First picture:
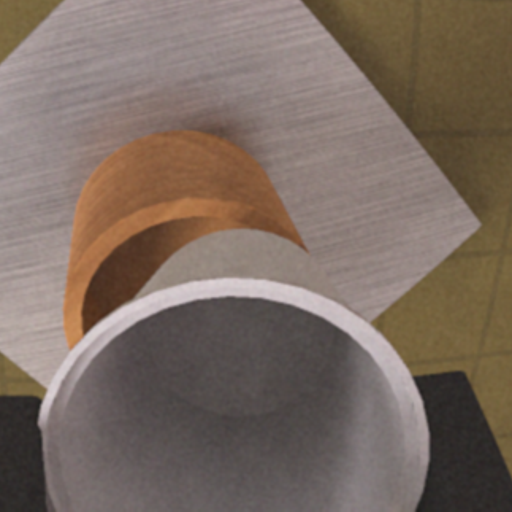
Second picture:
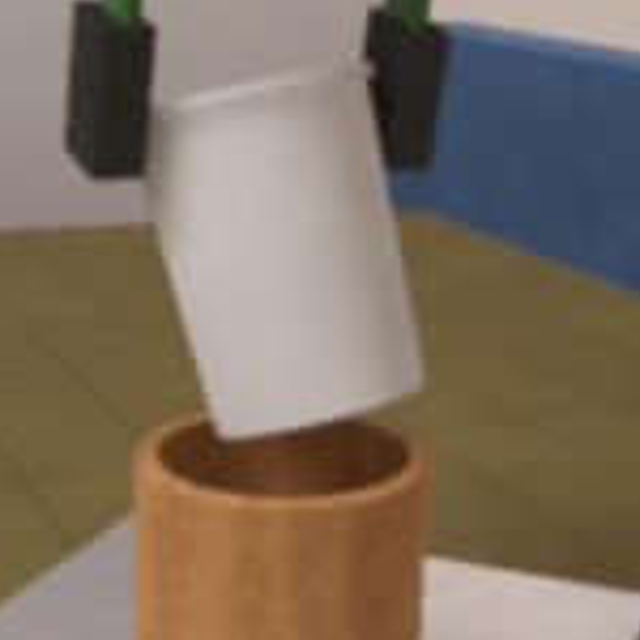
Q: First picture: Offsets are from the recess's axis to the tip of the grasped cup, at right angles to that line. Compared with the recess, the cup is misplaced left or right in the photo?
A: Right
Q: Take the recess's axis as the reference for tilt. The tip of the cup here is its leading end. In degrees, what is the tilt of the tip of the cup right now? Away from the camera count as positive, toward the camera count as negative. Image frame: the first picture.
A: +18°
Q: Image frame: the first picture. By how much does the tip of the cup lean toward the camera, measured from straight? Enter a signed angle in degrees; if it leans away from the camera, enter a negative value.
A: -18°
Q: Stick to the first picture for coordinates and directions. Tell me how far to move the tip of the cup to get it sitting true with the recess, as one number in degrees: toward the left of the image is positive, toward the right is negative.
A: 6°
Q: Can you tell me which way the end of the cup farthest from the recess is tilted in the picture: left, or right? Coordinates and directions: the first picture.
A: Left
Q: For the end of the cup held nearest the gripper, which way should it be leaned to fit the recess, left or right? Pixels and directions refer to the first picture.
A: right
